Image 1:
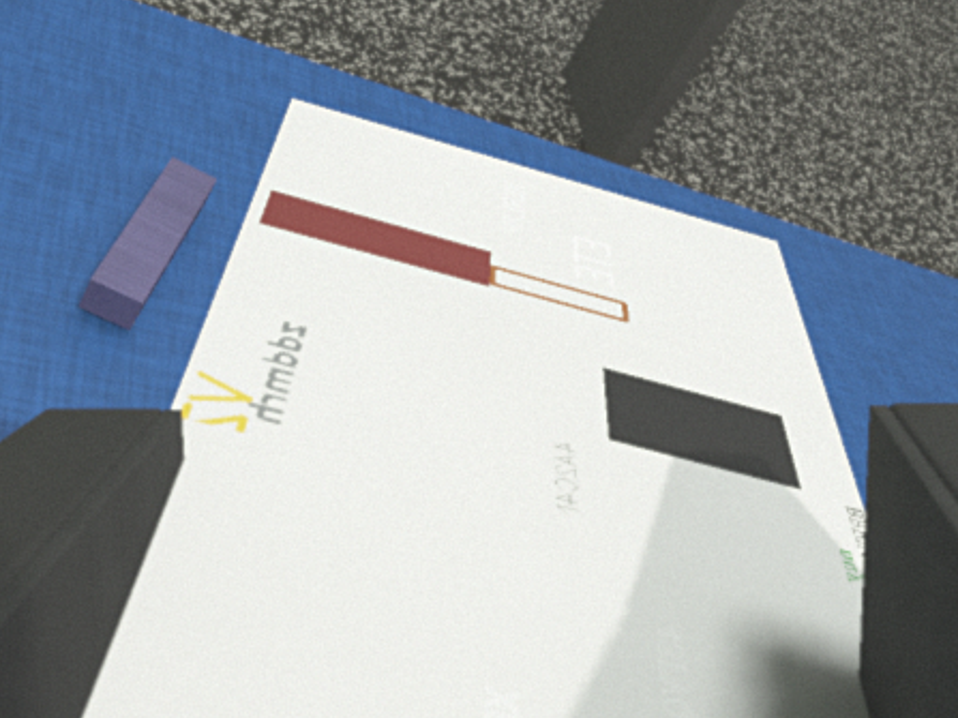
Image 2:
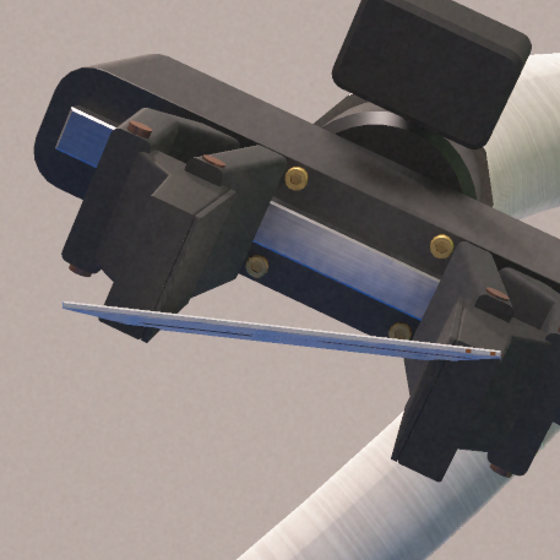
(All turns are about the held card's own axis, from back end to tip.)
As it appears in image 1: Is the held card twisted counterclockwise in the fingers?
no
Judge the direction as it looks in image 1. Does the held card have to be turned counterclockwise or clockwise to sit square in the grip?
counterclockwise
